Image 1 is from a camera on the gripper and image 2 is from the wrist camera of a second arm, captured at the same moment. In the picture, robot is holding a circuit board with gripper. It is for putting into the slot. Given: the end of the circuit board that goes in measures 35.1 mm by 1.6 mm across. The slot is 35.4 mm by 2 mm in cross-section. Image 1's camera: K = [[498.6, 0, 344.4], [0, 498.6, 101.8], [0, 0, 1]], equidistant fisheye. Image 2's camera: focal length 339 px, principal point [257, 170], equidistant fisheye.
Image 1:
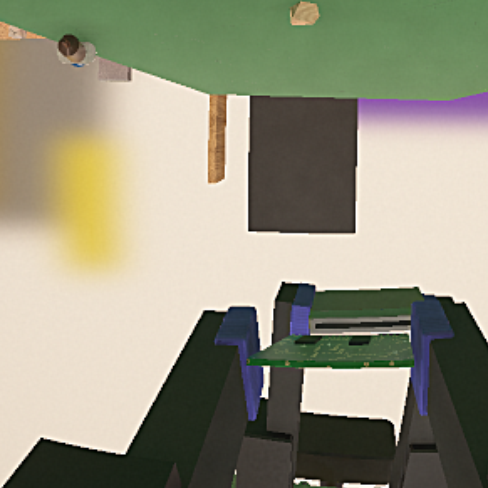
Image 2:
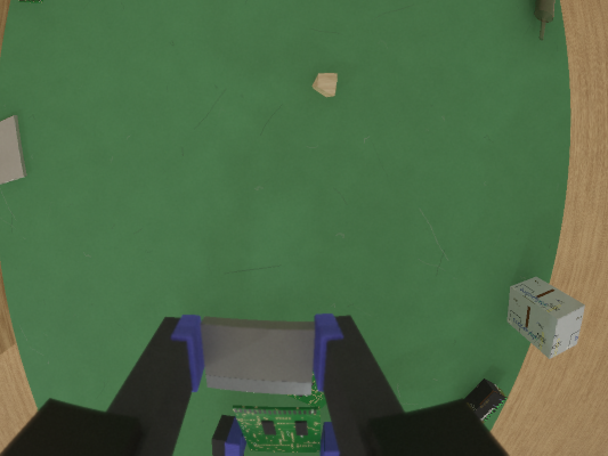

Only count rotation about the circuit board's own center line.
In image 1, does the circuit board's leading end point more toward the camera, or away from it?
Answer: away

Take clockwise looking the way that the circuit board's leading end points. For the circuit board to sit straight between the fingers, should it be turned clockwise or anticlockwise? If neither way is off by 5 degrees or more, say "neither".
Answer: neither
